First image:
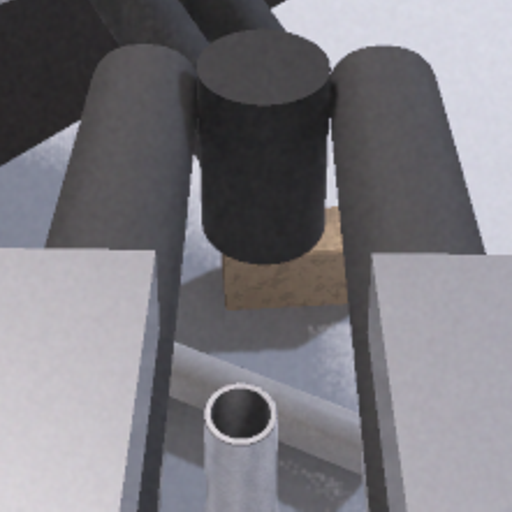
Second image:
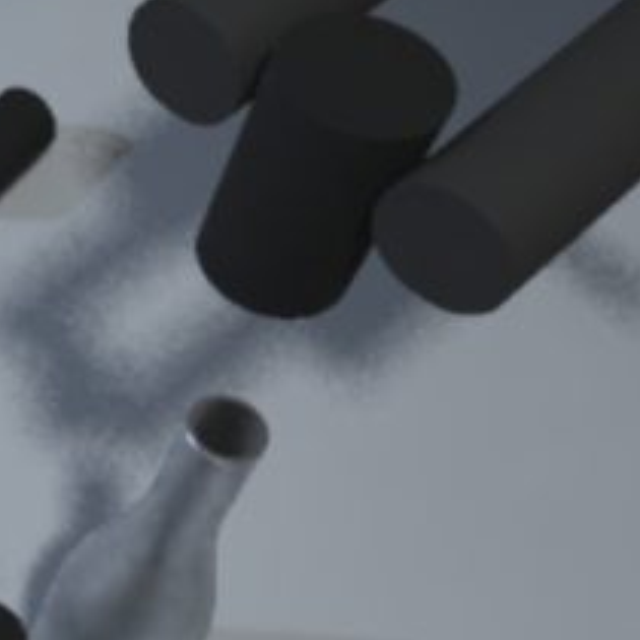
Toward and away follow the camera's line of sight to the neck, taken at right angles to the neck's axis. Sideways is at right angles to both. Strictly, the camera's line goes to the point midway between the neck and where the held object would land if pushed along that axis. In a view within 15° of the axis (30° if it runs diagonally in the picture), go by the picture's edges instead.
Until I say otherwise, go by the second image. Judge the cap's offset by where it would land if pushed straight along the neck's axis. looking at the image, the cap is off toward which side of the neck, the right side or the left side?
the left side

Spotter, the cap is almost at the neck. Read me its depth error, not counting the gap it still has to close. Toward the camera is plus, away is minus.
+2.7 mm

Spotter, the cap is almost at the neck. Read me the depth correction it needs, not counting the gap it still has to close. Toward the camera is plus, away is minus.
-2.7 mm

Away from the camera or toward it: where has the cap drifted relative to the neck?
Toward it
